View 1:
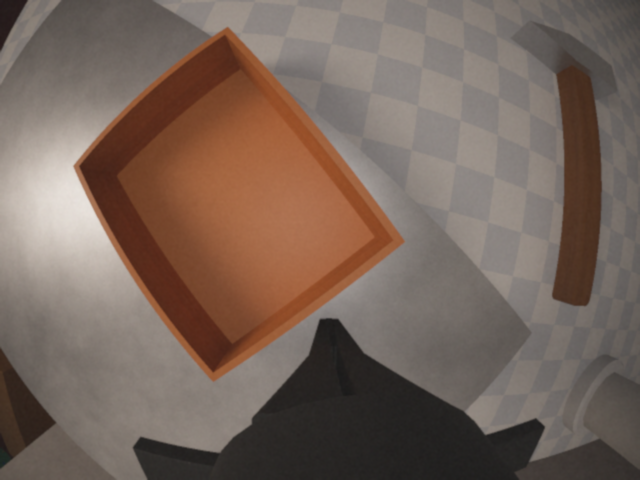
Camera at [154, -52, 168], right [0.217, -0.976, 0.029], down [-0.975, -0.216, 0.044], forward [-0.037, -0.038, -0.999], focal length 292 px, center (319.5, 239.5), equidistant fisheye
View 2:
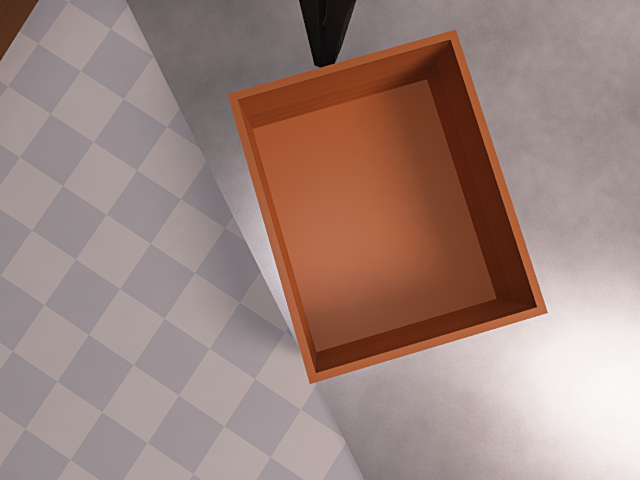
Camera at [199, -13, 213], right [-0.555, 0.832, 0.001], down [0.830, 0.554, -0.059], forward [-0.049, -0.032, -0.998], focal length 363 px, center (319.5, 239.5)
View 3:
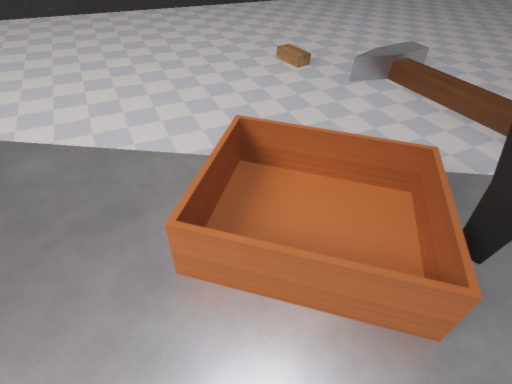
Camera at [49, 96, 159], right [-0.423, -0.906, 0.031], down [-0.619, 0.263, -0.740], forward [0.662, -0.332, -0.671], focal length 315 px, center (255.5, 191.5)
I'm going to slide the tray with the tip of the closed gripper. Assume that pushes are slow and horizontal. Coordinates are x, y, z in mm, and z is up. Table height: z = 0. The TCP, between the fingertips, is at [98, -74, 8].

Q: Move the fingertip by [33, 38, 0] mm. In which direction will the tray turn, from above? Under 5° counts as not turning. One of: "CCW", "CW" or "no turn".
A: no turn

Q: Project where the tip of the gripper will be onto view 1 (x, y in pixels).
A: [274, 262]

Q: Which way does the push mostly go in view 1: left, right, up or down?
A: up

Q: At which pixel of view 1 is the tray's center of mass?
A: [224, 199]

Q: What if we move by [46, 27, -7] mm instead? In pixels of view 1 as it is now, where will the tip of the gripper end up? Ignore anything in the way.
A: [300, 242]
